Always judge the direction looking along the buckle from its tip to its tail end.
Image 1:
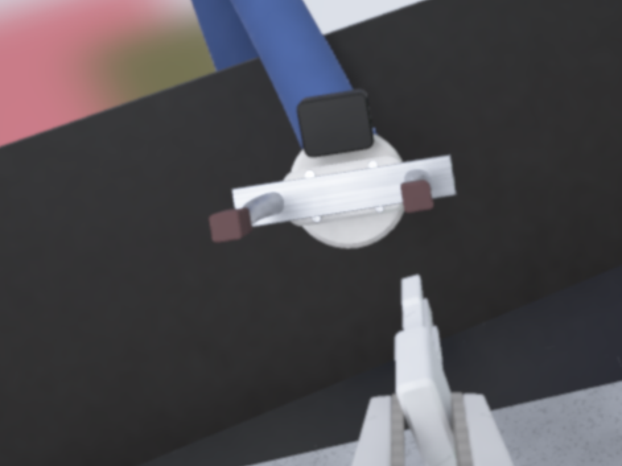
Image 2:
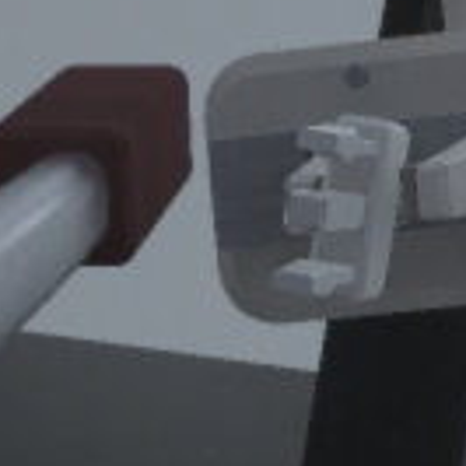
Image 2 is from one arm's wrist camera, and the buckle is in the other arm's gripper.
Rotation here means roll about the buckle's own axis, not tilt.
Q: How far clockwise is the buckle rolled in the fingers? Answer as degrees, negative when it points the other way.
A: 15
